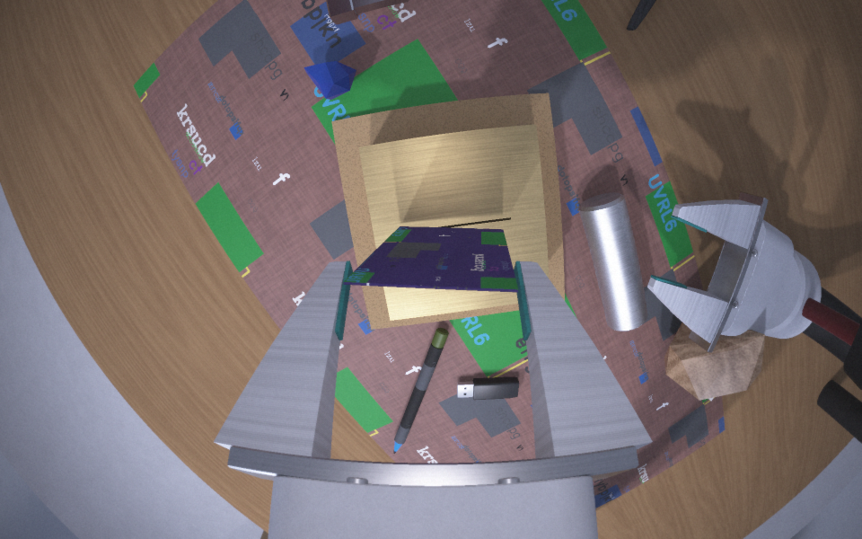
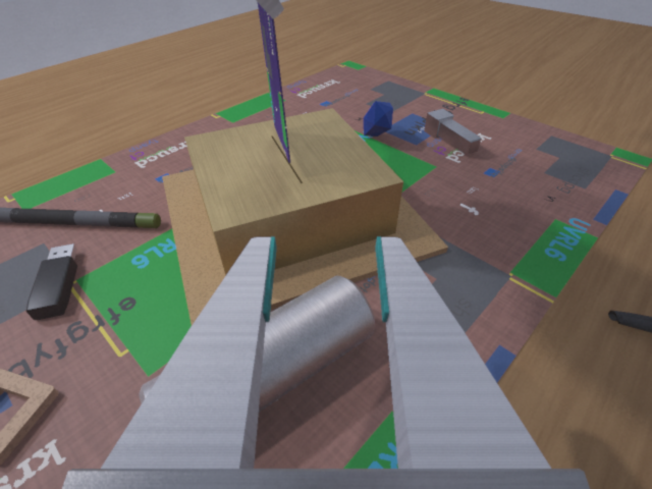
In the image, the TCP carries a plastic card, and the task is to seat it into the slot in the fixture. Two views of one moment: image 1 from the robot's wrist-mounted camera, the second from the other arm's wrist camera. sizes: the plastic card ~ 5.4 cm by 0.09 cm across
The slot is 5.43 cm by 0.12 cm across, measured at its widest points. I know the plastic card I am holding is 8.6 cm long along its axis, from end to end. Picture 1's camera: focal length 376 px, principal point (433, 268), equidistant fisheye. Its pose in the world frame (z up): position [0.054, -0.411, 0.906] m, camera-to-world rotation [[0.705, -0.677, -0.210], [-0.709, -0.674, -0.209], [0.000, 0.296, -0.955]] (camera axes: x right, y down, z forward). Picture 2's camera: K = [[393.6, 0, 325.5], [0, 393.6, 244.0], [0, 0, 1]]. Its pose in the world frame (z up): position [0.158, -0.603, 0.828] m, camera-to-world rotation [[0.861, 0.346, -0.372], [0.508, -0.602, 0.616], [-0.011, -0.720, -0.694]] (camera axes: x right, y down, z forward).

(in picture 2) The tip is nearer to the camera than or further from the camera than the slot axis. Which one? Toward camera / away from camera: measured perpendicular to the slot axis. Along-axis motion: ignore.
further
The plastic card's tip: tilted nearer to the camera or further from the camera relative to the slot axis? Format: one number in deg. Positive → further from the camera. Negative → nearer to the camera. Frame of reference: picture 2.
-7.0
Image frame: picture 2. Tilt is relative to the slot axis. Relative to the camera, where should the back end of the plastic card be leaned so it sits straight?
Toward the camera
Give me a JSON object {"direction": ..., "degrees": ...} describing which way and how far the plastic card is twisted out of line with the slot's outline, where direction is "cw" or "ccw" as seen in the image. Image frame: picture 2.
{"direction": "cw", "degrees": 8.1}
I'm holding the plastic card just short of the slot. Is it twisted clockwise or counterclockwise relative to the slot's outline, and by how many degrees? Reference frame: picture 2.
Clockwise, 8.1 degrees.
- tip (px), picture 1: (450, 228)
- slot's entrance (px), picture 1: (461, 225)
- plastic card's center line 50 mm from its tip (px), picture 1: (440, 254)
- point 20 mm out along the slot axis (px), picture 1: (464, 232)
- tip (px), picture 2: (281, 143)
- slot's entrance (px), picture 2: (285, 157)
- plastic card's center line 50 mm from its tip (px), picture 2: (269, 46)
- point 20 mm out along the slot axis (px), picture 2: (282, 125)
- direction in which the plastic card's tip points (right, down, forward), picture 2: [0.06, 0.80, 0.60]
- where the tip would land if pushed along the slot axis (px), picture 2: (282, 152)
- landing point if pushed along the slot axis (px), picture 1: (450, 226)
